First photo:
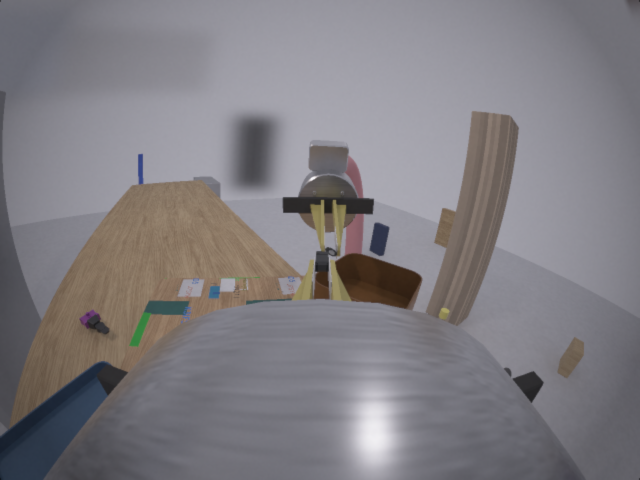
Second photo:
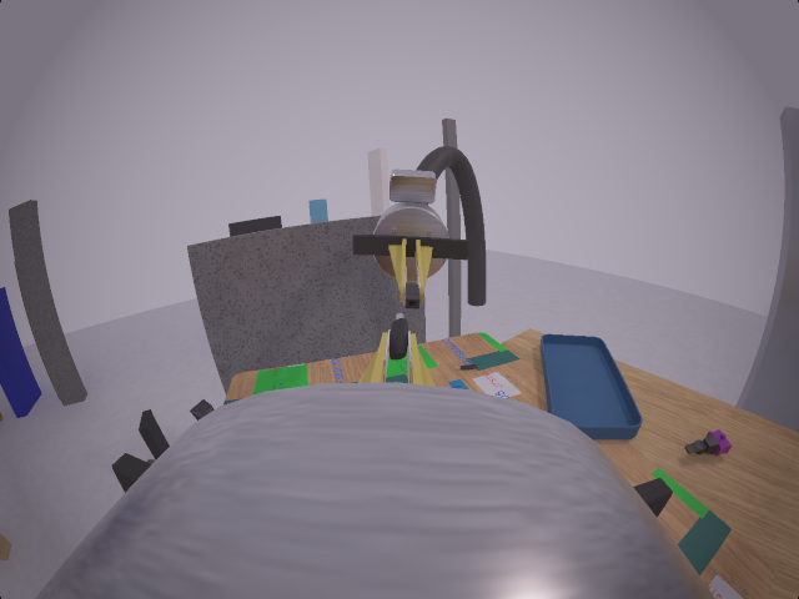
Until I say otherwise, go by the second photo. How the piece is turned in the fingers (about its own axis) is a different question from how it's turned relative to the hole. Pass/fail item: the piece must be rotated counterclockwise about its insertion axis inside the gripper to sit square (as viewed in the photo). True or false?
False

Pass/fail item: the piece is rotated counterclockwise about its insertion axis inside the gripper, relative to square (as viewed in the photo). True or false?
True

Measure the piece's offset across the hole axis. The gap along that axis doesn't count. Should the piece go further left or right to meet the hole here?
right

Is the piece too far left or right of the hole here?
left

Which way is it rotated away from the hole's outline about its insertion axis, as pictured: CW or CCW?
CCW

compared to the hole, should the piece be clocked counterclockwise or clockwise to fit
clockwise

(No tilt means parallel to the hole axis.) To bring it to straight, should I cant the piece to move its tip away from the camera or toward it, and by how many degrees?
Tip away from the camera, 14°

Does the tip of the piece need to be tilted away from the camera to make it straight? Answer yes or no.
yes
